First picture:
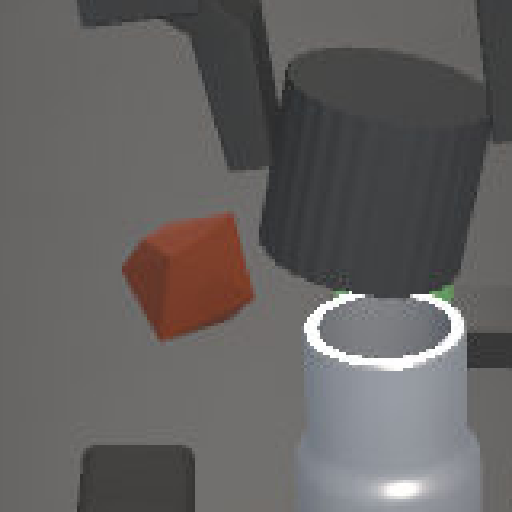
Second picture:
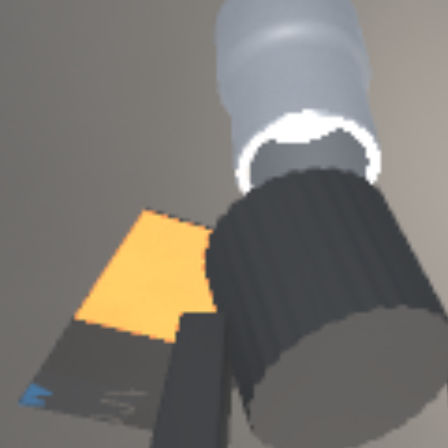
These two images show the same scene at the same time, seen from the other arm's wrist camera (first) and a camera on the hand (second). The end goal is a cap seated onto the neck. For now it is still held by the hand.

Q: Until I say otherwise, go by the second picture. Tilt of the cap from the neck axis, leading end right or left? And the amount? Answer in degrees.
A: 12° left
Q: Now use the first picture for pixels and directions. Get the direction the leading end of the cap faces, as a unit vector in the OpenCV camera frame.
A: [-0.14, 0.89, 0.44]
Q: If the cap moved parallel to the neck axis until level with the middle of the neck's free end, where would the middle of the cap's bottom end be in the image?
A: (361, 330)
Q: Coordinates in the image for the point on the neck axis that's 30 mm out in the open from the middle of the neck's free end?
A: (379, 148)
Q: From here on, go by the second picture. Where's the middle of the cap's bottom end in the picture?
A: (297, 241)
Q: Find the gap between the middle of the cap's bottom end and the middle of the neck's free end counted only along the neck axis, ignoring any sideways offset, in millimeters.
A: 13.9
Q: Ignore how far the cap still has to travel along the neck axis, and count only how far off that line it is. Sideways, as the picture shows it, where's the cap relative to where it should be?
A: Too far left
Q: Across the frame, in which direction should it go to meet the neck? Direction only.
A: right
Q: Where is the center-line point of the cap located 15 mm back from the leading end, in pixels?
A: (328, 315)
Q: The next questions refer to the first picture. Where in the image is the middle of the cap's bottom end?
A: (359, 250)
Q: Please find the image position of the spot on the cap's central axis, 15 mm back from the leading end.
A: (376, 159)
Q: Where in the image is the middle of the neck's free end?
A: (384, 326)
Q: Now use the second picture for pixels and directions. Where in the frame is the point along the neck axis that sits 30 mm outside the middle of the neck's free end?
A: (332, 318)
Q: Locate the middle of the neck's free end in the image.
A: (309, 169)
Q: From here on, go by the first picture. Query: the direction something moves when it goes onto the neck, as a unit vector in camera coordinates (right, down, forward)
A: [0.06, 0.89, 0.45]
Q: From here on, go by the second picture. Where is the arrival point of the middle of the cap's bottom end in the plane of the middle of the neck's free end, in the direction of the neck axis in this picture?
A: (289, 177)
